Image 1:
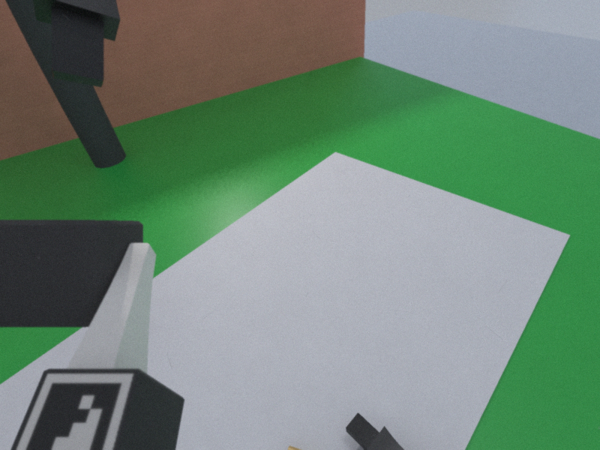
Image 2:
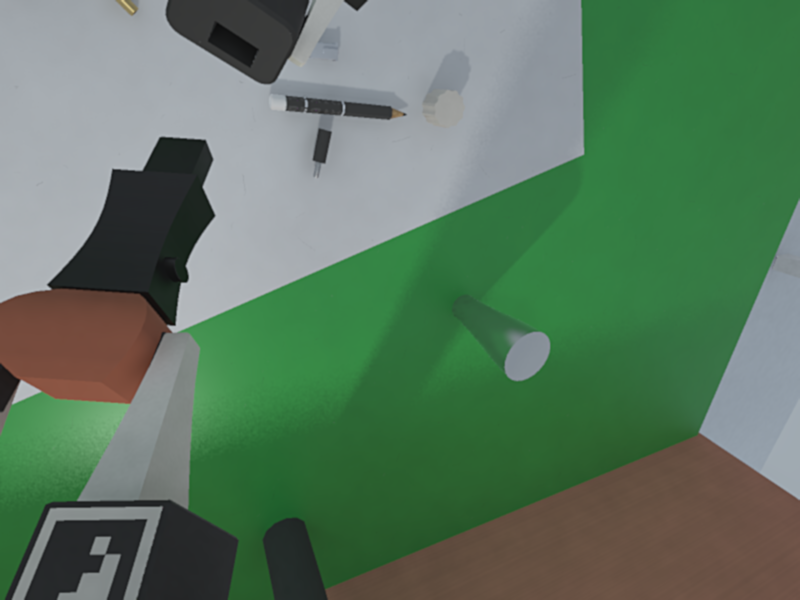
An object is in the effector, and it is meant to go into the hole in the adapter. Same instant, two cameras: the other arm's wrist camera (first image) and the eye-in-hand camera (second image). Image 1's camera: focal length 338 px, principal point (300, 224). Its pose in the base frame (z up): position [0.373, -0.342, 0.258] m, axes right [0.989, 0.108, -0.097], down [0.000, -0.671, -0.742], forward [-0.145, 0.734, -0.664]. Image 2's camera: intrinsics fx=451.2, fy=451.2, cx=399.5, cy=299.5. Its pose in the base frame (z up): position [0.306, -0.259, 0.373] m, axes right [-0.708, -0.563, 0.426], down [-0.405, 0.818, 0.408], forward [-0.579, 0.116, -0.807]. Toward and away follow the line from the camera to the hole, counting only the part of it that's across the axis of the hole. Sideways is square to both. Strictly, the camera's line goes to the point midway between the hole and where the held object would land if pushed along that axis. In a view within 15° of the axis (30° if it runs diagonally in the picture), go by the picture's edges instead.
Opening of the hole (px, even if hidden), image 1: (64, 220)
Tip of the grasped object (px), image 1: (78, 79)
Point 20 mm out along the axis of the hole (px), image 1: (64, 149)
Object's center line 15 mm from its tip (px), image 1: (78, 28)
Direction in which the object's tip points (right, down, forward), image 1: [0.00, 1.00, 0.01]
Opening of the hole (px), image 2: (233, 45)
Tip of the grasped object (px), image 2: (187, 147)
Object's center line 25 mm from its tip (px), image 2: (157, 214)
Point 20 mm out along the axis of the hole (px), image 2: (216, 83)
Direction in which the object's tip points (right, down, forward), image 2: [0.06, -0.85, 0.53]
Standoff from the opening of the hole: 42.2 mm
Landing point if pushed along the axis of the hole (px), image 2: (227, 59)
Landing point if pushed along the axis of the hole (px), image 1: (78, 220)
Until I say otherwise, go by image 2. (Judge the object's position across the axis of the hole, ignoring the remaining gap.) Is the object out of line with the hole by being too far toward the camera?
No
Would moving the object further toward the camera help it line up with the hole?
Yes
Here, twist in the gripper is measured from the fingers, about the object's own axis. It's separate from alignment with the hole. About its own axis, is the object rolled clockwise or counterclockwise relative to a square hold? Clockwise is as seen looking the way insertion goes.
Clockwise
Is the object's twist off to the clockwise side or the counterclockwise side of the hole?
counterclockwise
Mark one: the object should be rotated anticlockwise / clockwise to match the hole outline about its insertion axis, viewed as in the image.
clockwise
